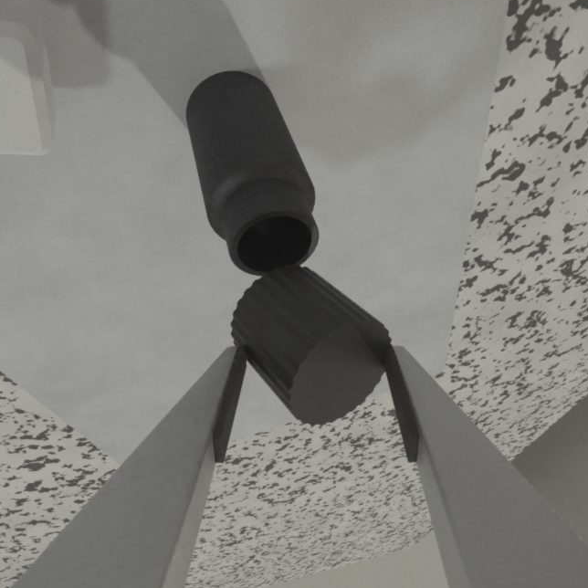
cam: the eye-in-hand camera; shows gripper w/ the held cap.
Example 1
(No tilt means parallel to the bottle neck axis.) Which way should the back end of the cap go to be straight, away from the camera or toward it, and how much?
Away from the camera, 11.4 degrees.

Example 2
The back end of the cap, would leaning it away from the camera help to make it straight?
Yes

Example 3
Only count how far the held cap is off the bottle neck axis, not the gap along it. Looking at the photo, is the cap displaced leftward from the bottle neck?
Yes

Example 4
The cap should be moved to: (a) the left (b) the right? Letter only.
b

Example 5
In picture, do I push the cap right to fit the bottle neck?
Yes

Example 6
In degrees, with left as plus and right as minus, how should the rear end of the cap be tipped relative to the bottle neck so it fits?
+20.9°

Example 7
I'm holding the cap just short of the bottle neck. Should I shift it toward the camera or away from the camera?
I should shift it toward the camera.
